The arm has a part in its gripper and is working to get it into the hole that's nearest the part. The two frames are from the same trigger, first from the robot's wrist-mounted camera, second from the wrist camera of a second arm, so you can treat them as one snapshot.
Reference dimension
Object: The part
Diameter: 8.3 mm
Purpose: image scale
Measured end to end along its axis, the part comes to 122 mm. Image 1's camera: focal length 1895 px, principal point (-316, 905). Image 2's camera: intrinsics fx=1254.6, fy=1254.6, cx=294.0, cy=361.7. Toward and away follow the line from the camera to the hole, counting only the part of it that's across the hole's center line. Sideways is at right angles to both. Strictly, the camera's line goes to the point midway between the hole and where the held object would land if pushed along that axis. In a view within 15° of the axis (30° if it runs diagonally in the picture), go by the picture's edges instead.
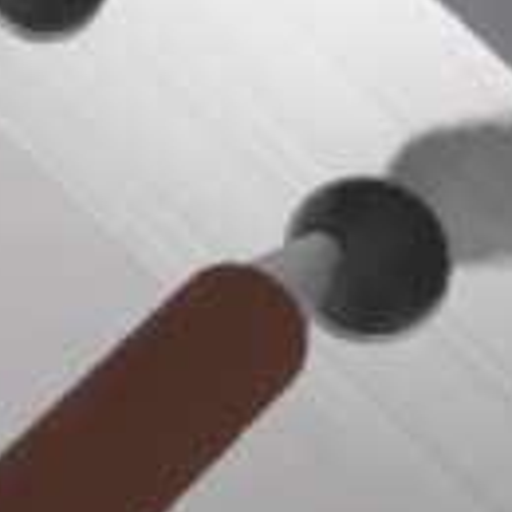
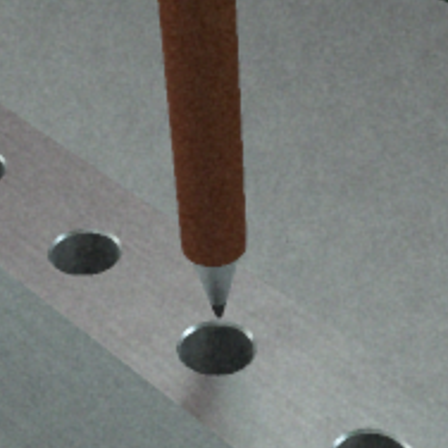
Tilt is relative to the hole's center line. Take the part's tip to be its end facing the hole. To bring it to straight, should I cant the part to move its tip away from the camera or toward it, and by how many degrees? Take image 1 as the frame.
Tip away from the camera, 3°
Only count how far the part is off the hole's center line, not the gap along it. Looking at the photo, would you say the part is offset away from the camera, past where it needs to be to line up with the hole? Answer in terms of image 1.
No
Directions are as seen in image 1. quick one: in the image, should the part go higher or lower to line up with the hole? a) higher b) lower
b
